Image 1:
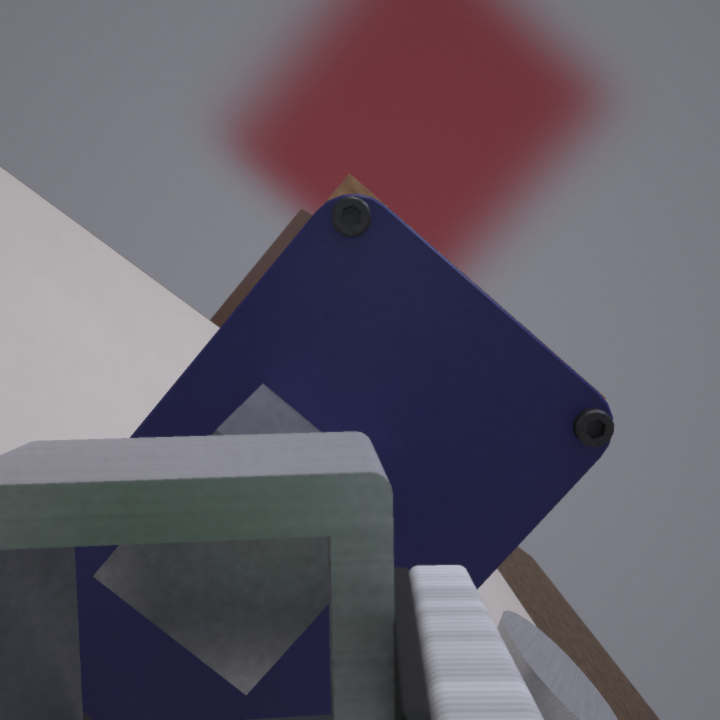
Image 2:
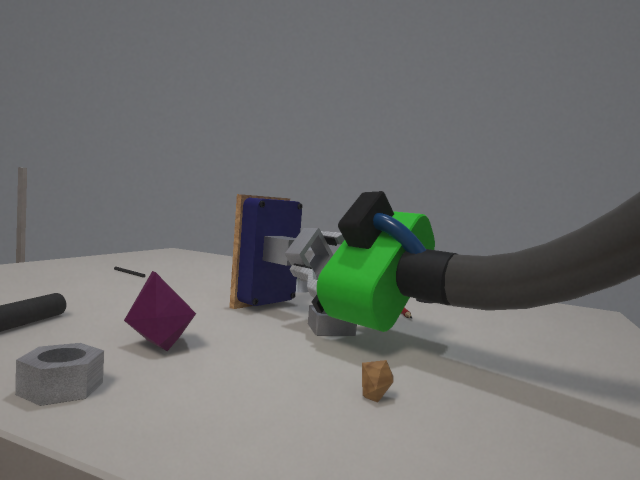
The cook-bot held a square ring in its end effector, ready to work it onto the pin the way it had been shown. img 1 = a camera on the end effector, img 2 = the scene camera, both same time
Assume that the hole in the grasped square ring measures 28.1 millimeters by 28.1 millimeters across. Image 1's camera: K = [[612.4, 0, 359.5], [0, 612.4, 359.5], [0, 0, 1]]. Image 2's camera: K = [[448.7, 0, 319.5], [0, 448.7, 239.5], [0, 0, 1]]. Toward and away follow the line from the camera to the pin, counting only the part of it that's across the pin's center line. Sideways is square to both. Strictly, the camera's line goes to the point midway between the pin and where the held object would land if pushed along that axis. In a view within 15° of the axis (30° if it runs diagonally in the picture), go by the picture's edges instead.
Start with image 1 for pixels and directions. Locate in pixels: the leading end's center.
[205, 603]
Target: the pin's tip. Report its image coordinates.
[231, 566]
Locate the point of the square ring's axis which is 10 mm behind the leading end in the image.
[186, 651]
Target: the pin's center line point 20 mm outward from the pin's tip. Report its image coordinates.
[187, 662]
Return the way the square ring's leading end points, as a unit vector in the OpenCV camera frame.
[-0.07, -0.07, 1.00]
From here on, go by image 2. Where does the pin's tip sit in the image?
[296, 252]
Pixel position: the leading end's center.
[302, 254]
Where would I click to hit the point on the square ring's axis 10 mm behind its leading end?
[310, 254]
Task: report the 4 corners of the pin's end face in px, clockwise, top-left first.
[288, 240], [305, 239], [303, 264], [286, 265]
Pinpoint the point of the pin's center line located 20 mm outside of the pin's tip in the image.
[311, 255]
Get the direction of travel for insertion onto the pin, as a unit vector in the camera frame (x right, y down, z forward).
[-0.77, -0.12, 0.63]
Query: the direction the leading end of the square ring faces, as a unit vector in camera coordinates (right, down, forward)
[-0.79, -0.02, 0.62]
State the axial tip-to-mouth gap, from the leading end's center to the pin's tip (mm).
9
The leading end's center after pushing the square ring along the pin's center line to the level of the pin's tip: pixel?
[295, 253]
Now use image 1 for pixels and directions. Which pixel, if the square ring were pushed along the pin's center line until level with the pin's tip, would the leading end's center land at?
[223, 566]
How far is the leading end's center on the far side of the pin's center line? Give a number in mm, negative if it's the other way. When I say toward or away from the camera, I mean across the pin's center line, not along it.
+1
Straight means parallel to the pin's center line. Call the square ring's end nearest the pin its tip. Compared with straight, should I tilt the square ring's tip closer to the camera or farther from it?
Closer to the camera.
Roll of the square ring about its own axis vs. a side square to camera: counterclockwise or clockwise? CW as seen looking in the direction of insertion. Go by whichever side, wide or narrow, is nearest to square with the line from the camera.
counterclockwise
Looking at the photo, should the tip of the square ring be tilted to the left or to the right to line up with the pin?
To the right.
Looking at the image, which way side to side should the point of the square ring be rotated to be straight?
Right
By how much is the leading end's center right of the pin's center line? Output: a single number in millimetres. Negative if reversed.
-1
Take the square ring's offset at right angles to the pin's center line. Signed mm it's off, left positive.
1 mm
